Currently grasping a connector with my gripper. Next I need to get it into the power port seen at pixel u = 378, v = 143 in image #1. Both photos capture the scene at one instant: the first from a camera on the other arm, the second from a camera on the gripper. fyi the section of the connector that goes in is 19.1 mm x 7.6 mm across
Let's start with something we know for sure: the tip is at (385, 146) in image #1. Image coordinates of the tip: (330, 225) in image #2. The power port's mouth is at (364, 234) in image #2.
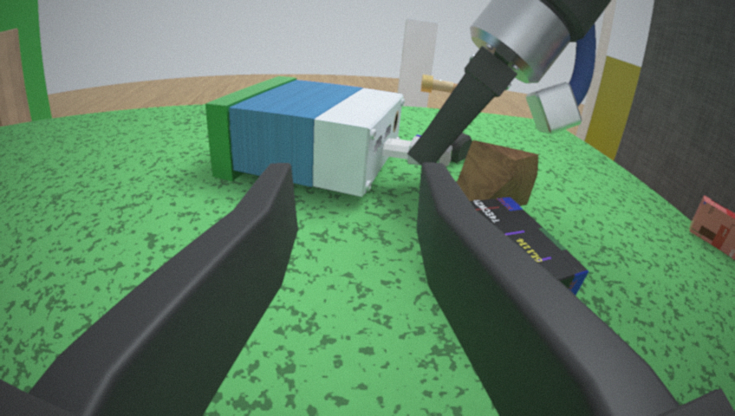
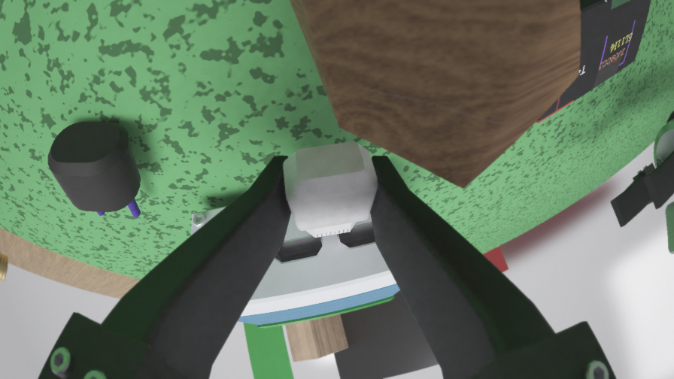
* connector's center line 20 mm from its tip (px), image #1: (415, 150)
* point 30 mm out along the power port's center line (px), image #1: (424, 152)
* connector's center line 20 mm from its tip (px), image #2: (330, 203)
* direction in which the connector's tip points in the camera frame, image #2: [-0.02, 0.48, 0.88]
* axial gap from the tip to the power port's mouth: 2.7 mm
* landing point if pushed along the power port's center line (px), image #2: (331, 228)
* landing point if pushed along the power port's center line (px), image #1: (382, 145)
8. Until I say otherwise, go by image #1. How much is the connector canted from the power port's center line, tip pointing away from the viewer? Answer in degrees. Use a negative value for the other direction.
1
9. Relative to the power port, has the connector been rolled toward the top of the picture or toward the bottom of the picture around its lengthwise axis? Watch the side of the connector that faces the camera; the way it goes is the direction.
up
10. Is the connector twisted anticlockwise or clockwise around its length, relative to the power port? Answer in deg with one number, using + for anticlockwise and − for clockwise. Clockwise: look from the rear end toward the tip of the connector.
-3
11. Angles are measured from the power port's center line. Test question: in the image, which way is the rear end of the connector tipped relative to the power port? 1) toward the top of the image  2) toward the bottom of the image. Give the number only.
1
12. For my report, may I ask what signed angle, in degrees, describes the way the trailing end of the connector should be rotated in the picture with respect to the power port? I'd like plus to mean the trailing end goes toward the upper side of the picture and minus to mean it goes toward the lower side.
-3°
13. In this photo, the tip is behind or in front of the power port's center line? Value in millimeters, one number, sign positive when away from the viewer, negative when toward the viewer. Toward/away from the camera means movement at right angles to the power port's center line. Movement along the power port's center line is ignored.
13.2
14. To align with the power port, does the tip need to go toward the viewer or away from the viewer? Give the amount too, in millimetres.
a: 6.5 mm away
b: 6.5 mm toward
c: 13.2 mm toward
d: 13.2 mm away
c
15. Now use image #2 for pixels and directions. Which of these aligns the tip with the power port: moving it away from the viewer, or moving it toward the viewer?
toward
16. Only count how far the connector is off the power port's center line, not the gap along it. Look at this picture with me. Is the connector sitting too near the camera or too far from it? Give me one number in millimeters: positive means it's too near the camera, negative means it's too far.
-1.5 mm
